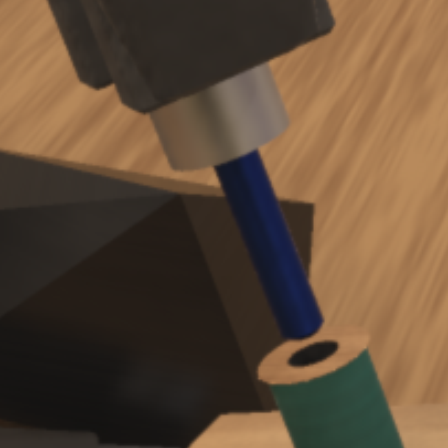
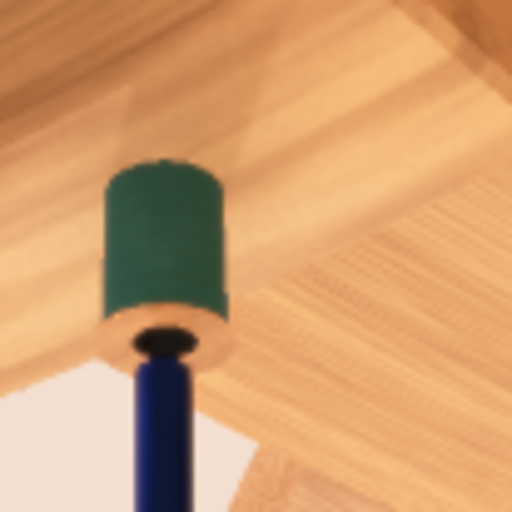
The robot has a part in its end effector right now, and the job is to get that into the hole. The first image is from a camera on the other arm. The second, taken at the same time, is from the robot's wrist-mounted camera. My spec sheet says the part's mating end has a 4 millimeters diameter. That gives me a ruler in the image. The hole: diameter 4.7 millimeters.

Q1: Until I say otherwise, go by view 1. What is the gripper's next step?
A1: It's lined up and straight, so slide it straight in.
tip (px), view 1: [304, 333]
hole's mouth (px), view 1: [313, 354]
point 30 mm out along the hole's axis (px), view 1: [189, 30]
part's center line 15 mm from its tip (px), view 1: [242, 176]
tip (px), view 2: [163, 365]
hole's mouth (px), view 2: [164, 342]
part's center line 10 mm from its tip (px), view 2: [163, 484]
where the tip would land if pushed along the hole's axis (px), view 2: [163, 341]
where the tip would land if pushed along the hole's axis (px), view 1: [312, 354]
